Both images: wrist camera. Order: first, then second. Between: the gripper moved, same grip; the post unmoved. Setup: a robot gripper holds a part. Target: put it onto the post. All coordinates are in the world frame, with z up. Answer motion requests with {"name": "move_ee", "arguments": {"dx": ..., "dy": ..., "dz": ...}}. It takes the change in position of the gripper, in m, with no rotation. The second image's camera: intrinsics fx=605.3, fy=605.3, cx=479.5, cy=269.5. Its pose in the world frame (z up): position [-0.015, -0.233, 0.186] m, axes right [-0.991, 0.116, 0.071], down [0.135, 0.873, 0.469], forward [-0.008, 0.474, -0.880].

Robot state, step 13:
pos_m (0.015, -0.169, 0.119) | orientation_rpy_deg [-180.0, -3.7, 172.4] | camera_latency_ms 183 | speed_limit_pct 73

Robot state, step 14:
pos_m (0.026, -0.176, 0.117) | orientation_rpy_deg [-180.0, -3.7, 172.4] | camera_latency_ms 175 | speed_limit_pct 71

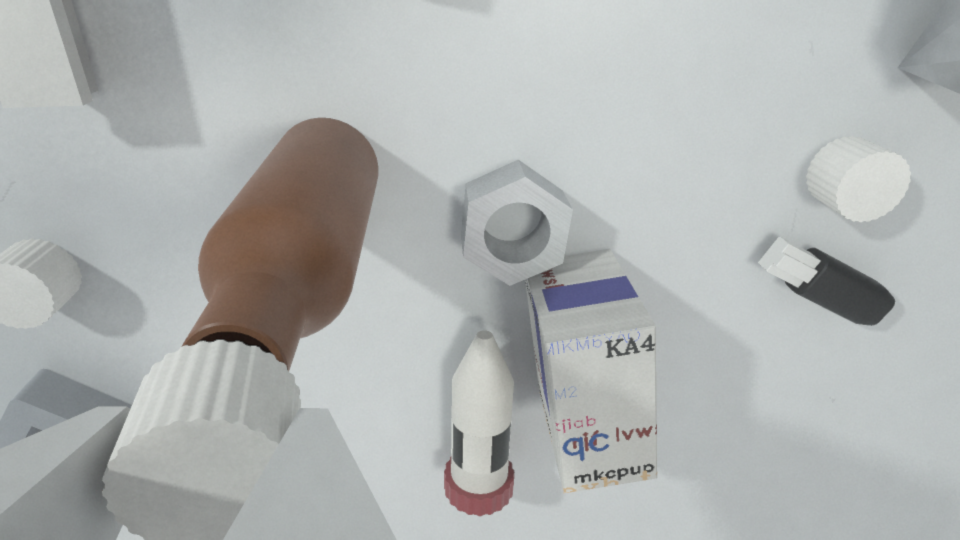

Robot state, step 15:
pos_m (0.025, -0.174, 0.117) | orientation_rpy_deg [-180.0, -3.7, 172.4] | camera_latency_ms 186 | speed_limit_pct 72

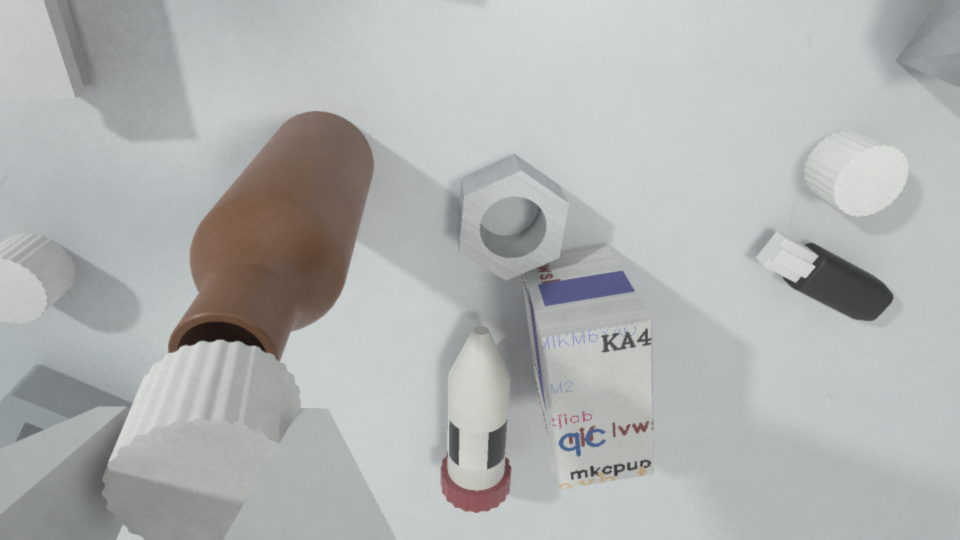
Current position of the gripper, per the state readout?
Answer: (0.025, -0.174, 0.117)
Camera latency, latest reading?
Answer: 186 ms
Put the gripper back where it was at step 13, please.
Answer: {"name": "move_ee", "arguments": {"dx": -0.010, "dy": 0.005, "dz": 0.002}}
